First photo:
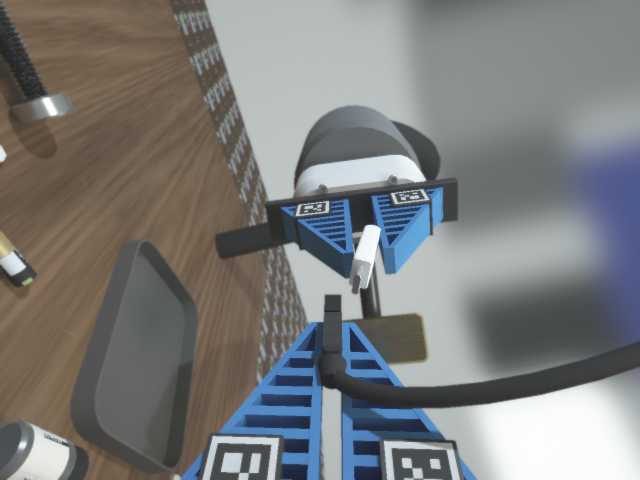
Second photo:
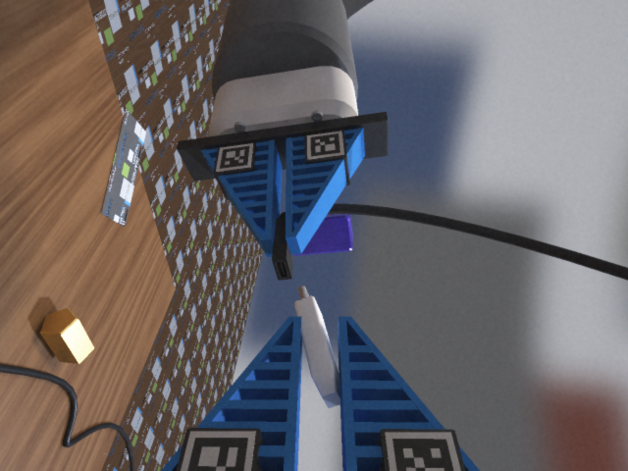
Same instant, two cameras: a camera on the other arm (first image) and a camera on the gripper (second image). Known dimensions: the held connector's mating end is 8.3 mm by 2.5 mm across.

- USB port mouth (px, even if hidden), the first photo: (332, 308)
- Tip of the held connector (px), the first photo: (356, 285)
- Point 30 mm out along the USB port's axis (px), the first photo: (333, 260)
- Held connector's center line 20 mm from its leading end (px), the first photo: (365, 256)
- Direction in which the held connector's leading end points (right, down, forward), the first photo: [-0.25, 0.46, -0.85]
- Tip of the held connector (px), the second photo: (304, 293)
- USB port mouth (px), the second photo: (282, 269)
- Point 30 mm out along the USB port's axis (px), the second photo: (275, 341)
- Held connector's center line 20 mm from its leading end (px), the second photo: (316, 341)
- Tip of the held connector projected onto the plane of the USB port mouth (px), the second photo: (304, 271)
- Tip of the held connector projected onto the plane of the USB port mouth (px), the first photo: (357, 302)

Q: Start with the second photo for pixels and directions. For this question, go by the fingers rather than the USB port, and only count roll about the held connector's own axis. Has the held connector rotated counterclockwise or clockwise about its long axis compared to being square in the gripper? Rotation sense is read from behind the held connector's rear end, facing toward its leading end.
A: Counterclockwise

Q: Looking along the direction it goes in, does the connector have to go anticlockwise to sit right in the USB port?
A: No

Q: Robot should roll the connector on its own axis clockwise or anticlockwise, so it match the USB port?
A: clockwise

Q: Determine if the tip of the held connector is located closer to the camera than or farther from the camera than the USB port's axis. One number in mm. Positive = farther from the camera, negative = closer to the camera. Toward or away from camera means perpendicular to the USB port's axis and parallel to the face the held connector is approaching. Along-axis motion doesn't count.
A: 0.7

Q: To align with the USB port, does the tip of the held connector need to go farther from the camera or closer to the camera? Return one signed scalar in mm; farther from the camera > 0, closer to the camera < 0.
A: -0.7

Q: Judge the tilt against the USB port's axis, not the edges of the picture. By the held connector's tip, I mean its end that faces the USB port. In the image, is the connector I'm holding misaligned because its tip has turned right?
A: No

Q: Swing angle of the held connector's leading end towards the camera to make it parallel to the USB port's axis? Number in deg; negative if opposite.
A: 3
